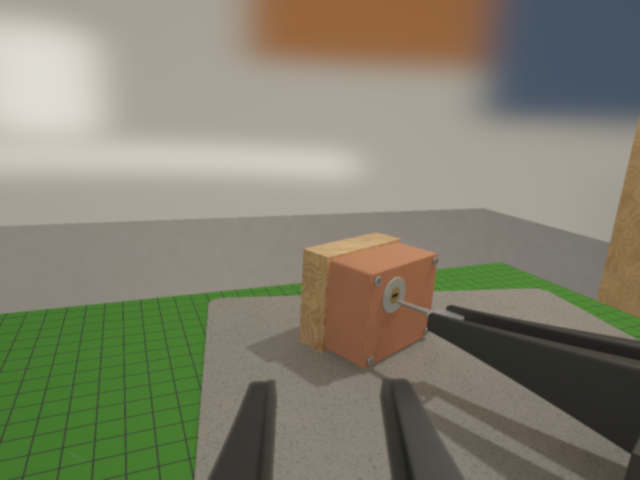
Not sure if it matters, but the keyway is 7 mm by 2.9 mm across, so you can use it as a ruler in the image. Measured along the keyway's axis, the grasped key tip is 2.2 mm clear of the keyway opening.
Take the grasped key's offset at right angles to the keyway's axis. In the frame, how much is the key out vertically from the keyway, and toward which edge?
3 mm, toward the bottom edge

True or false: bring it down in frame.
False

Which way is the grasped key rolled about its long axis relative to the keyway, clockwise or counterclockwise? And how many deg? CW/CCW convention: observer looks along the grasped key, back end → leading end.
Unclear from this view: somewhere between 39 deg clockwise and 11 deg counterclockwise. A closer look or another angle would help.

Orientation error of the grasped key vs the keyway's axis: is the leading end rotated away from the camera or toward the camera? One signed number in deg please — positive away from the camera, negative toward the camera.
0

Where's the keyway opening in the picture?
[394, 295]

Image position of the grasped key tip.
[398, 301]

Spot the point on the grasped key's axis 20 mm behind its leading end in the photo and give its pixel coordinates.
[423, 310]

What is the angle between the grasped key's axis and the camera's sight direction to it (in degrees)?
59 deg

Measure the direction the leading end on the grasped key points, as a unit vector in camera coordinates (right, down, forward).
[-0.71, -0.20, 0.68]

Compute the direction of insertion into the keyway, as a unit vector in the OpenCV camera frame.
[-0.70, -0.22, 0.67]

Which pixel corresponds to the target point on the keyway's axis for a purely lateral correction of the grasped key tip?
[397, 296]

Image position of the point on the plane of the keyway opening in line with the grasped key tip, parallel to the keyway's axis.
[395, 300]
